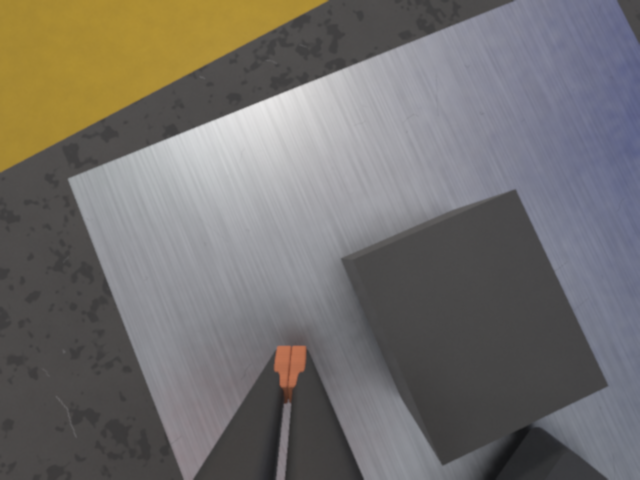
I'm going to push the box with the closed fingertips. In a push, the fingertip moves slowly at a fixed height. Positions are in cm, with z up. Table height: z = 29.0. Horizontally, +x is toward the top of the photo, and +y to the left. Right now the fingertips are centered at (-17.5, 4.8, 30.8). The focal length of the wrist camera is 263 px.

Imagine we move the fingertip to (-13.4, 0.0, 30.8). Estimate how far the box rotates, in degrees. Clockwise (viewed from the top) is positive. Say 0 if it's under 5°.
18

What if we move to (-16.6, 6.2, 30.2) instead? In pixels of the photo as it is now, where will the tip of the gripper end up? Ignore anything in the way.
(264, 330)

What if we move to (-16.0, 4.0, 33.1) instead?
(308, 336)

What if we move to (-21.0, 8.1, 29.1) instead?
(231, 411)
